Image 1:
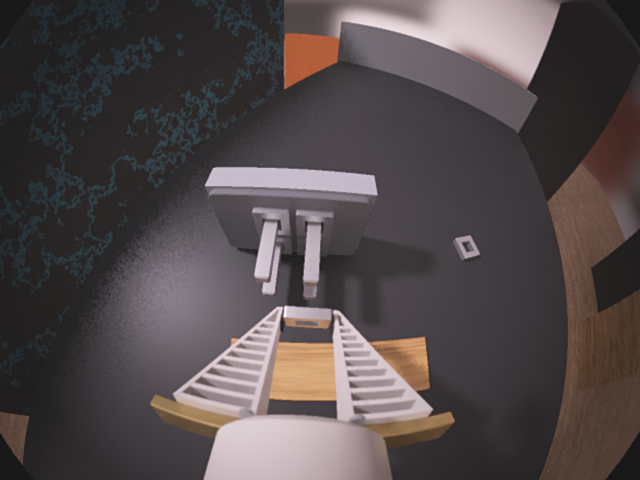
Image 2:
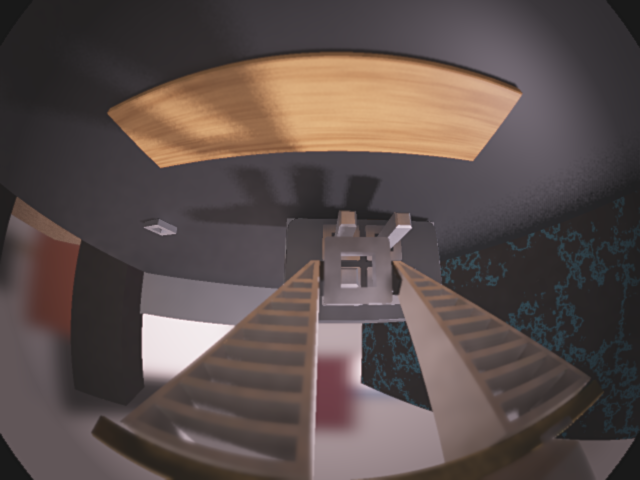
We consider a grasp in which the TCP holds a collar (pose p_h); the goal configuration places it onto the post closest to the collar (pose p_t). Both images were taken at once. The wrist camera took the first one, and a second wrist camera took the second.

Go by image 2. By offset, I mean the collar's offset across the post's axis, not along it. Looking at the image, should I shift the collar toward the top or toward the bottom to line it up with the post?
Shift it toward the top of the image.
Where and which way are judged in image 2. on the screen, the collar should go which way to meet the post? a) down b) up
b
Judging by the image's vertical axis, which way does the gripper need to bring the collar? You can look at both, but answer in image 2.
Up
